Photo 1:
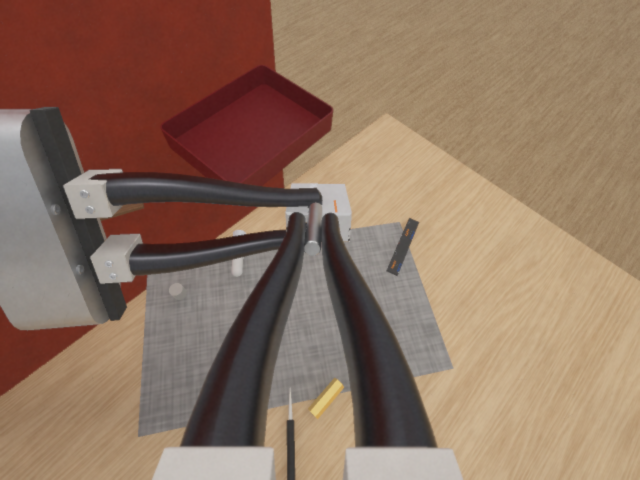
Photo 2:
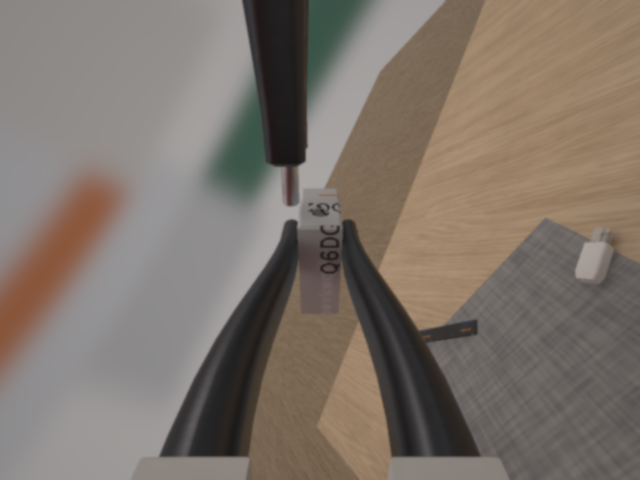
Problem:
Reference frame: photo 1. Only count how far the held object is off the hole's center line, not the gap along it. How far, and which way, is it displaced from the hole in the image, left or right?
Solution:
3.9 mm right
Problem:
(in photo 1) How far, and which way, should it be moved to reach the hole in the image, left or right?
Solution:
3.9 mm left
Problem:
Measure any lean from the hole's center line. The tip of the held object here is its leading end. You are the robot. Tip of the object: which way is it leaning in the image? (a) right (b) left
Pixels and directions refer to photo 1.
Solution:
a
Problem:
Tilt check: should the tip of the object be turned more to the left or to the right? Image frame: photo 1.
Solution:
left
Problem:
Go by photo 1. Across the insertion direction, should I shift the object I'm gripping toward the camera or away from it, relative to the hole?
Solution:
I should shift it away from the camera.
